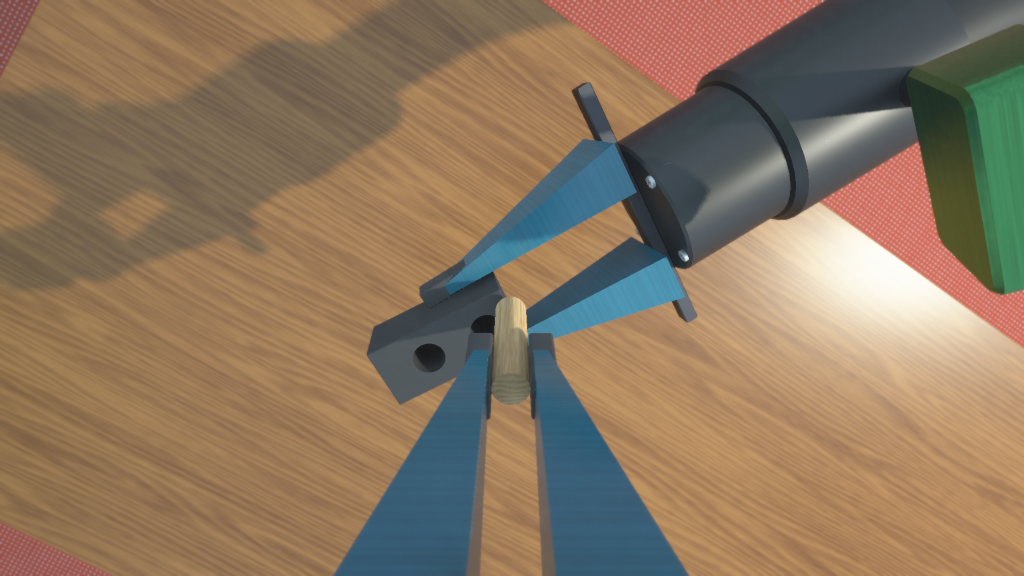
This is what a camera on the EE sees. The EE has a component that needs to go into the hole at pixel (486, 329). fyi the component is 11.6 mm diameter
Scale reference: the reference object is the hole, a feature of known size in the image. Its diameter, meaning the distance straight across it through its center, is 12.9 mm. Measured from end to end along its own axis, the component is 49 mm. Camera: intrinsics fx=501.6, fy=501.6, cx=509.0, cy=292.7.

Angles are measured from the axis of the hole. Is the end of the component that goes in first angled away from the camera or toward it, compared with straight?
toward
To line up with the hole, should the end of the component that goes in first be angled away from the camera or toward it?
away
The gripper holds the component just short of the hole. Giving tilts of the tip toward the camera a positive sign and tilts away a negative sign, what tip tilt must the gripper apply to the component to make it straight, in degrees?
-4°
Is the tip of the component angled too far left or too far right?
Too far right
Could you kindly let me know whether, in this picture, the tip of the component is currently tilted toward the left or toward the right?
The tip is tilted toward the right.
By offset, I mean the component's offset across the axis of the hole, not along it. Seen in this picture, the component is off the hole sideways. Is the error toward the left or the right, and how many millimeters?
Toward the right, 11.2 mm
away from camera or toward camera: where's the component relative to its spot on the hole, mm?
toward camera, 6.7 mm
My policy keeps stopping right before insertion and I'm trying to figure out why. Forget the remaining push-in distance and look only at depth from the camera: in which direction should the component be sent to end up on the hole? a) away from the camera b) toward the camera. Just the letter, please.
a
